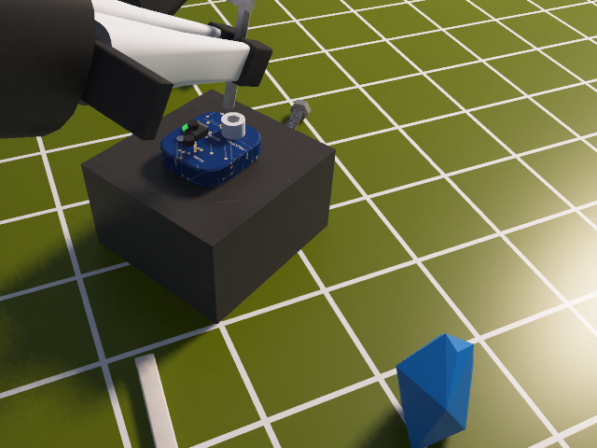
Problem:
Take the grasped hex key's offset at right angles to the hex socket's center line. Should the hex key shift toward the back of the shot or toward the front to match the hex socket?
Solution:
Toward the back
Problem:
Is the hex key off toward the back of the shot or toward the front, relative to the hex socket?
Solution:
Toward the front
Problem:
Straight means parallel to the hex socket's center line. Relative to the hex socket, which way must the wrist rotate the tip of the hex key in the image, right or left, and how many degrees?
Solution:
Right, 10 degrees
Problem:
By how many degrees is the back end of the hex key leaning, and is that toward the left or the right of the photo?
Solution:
10°, toward the right.
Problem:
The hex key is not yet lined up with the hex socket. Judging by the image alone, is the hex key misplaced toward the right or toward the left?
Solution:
Toward the left
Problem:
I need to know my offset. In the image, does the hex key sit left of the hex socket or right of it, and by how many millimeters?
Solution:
Left of it, 2.3 mm
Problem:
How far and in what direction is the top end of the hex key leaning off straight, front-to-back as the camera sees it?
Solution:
2° away from the camera
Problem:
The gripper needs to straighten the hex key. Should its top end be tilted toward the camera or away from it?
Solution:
toward
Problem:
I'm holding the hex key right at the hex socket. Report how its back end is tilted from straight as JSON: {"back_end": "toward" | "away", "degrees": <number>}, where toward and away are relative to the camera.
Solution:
{"back_end": "away", "degrees": 2}
